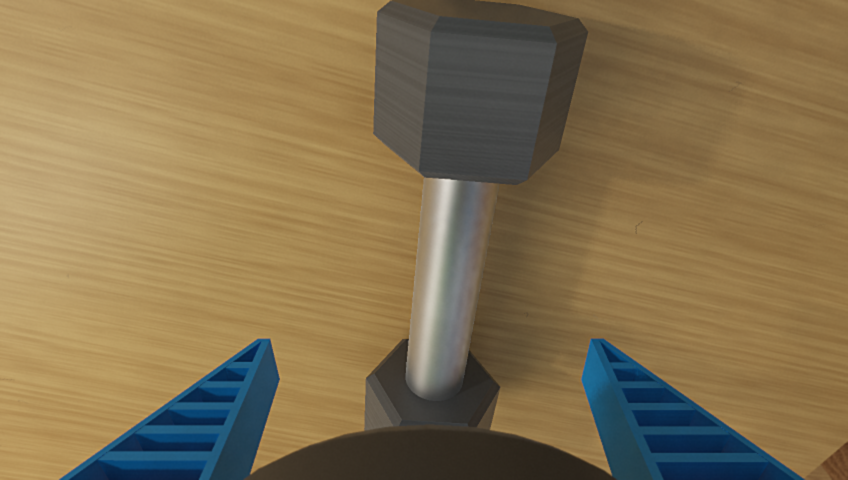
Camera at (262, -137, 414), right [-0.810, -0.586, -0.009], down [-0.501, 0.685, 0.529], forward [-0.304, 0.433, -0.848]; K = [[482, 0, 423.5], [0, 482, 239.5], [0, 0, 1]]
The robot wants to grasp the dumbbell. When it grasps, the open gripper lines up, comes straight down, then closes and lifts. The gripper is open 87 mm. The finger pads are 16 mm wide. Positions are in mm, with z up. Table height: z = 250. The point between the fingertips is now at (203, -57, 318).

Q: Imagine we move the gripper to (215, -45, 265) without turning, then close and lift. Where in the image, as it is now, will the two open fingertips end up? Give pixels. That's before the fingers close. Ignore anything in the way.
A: (269, 261) and (501, 260)

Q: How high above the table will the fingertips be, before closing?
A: 15 mm

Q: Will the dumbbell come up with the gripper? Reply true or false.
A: true

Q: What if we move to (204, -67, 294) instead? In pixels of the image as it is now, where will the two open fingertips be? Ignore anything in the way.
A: (307, 282) and (585, 282)

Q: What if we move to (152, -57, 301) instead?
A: (421, 386) and (677, 386)

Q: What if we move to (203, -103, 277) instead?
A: (377, 177) and (658, 176)
